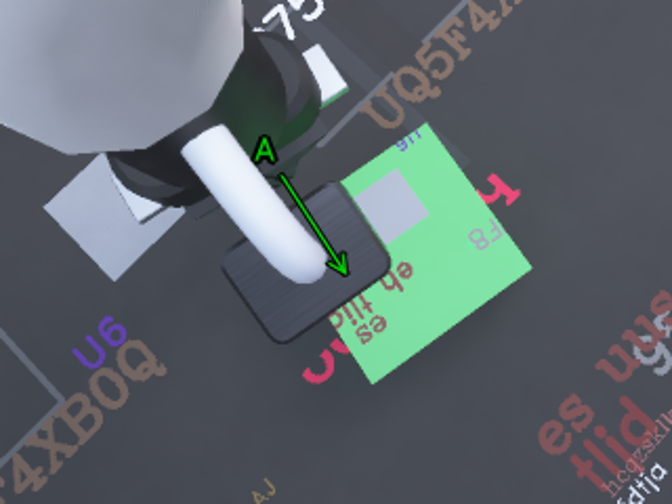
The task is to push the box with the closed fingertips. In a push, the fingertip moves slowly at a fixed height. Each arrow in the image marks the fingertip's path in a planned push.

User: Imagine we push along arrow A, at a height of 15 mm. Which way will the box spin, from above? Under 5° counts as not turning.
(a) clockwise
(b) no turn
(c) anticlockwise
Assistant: c
